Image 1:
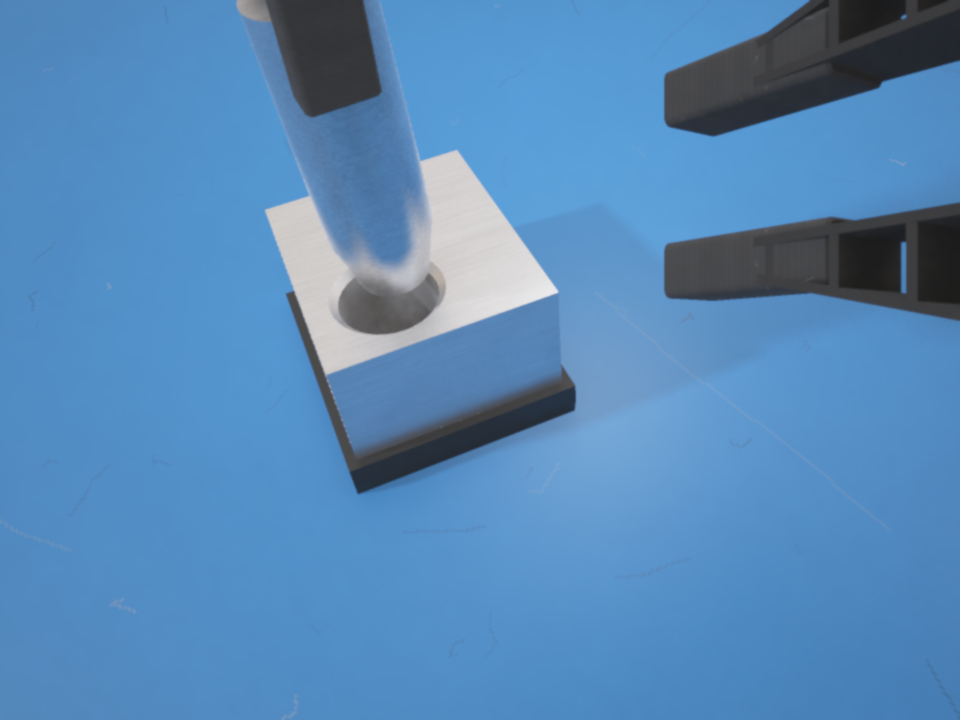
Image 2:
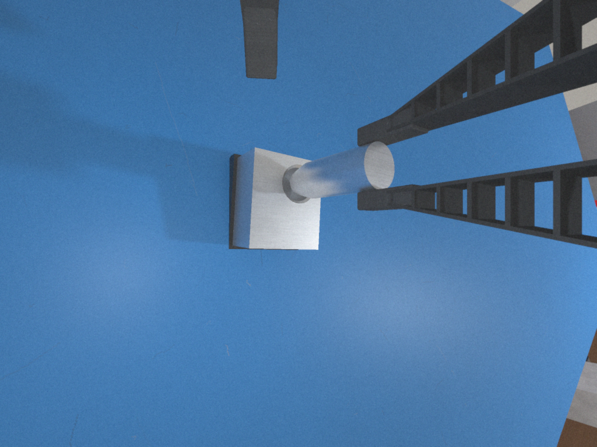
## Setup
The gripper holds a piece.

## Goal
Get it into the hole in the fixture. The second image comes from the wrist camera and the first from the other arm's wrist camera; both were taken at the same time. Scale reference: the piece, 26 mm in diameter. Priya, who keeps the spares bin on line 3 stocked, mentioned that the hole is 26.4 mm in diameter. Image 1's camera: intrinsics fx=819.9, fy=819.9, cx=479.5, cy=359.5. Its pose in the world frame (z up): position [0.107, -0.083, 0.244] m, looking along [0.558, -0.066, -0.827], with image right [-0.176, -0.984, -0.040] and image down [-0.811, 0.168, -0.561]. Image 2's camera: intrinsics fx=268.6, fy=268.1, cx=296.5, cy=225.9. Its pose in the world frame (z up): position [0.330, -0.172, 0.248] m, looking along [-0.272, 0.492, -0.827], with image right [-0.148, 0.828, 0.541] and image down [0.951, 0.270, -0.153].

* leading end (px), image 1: [394, 271]
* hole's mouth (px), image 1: [387, 292]
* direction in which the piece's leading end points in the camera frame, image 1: [0.15, 0.65, 0.75]
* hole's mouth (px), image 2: [299, 184]
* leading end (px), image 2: [299, 183]
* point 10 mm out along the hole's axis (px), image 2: [306, 182]
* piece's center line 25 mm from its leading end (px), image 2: [321, 178]
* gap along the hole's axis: 0.0054 m
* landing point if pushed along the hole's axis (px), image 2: [295, 184]
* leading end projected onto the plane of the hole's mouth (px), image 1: [398, 287]
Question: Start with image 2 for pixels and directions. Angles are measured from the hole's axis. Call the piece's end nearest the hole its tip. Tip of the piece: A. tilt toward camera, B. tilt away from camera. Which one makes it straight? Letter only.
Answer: B
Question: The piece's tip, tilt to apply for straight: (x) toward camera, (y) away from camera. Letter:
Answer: y
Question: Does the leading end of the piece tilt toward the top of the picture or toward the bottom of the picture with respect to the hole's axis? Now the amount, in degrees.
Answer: 1.2° up
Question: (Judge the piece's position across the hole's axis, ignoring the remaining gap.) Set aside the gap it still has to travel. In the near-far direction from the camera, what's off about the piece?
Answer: It's too near the camera.
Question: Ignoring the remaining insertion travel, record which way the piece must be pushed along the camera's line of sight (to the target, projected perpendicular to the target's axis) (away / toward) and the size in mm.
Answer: Away, 3.1 mm
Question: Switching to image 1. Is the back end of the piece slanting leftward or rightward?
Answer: It slants leftward.
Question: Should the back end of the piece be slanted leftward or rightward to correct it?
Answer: It should be slanted rightward.
